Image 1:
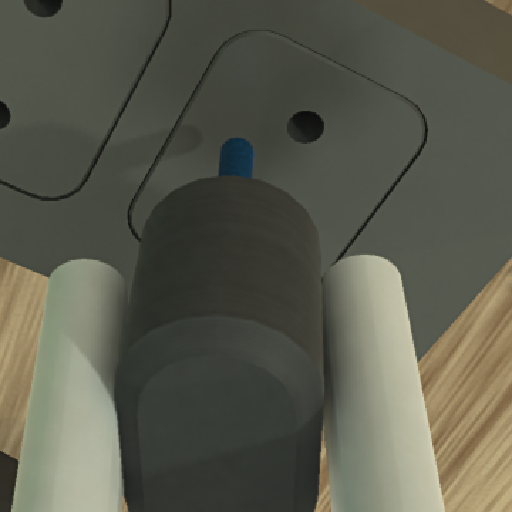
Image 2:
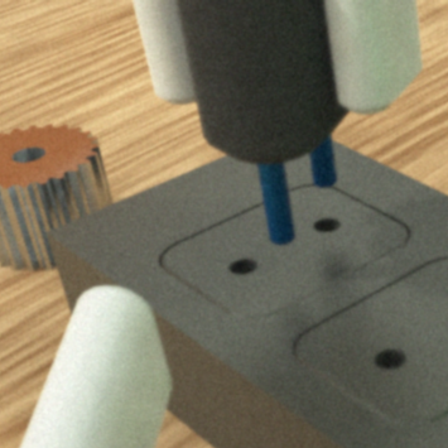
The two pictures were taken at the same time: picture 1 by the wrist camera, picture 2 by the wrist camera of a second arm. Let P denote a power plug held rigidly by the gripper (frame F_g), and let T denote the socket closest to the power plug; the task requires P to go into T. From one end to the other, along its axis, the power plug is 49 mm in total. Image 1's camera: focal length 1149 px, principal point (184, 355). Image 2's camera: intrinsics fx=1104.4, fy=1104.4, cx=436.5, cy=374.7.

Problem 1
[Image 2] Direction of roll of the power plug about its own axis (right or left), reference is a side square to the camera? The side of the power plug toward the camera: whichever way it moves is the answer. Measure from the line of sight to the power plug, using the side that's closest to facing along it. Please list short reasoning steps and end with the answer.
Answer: Across its leading end, its midline runs from (294, 209) to (316, 212)
Square to the camera, that would run from (293, 212) to (316, 209)
So it's rolled about 27° left
So: left
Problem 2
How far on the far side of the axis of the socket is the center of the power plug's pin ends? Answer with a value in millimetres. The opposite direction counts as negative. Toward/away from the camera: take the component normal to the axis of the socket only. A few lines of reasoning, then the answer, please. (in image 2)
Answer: Image 2: leading end at (305, 210), socket at (286, 245)
Image 1: leading end at (237, 211), socket at (271, 178)
Let g be the gap along the axis, d the offset away from image 2's camera, and s the offset to the right in image 2
s ≈ 4.2 mm
In image 2 it looks 5.6 mm out along the axis: 0.85 g + 0.52 d - 0.01 s = 5.6
In image 1 it looks -4.5 mm across the axis (right is positive): 0.47 d - 0.88 s = -4.5
Solving: g = 7.7 mm, d = -1.7 mm
So: -1.7
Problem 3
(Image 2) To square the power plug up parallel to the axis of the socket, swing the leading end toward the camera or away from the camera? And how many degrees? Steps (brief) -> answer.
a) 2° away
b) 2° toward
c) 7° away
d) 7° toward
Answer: Leading end at (305, 210)
30 mm back along its center line: (281, 48)
If it were straight, that would be at (283, 45)
The difference has a component of 2.0 px toward the camera
At about 2.43 px/mm, that's 2.0 / 2.43 = 0.8 mm
Its rear end leans asin(0.8 / 30) = 2° that way, so its leading end points away from the camera
So: b
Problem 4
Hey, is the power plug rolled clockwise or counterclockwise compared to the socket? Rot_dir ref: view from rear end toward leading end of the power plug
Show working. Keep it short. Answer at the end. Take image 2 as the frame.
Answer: Across its leading end, its midline runs from (294, 209) to (316, 212)
Matched to the socket, that would run from (297, 206) to (312, 215)
So it's rolled about 28° counterclockwise
So: counterclockwise
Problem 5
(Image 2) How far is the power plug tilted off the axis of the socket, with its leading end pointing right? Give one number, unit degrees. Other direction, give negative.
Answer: 1
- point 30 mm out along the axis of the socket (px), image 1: (267, 314)
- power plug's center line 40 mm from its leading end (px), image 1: (222, 408)
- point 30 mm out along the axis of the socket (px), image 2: (263, 89)
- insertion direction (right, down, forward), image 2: [0.04, 0.78, 0.62]
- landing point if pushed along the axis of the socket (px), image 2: (309, 247)
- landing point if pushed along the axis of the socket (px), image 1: (239, 180)
